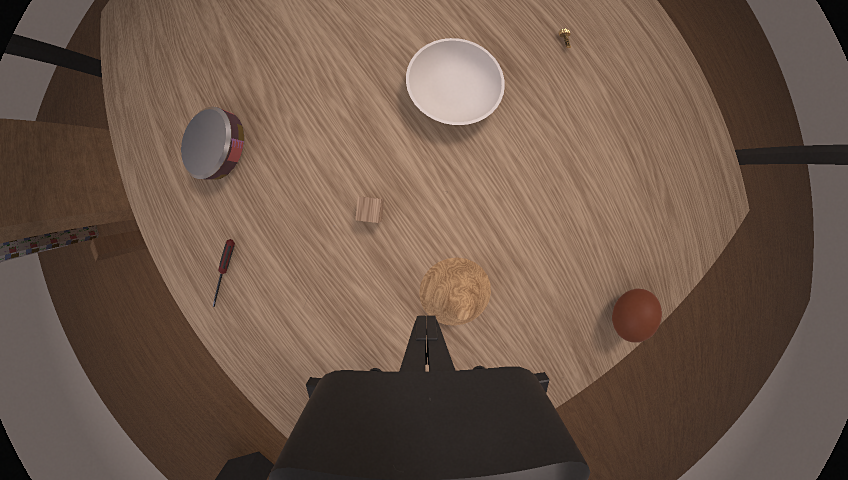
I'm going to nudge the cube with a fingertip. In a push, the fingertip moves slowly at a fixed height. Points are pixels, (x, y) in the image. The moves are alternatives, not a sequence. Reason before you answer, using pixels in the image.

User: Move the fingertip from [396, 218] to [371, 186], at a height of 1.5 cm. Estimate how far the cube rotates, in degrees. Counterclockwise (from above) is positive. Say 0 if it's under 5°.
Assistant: Center of mass: [370, 209]
Looking along the push, its line passes 1.6 cm right of the center of mass.
Pushing on the right turns it counterclockwise.
Answer: 40

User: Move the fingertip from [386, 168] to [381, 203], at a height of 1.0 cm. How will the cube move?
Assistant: Center of mass: [370, 209]
Looking along the push, its line passes 1.1 cm left of the center of mass.
Pushing on the left turns it clockwise.
Answer: It slides, and turns clockwise by about 30° (seen from above).
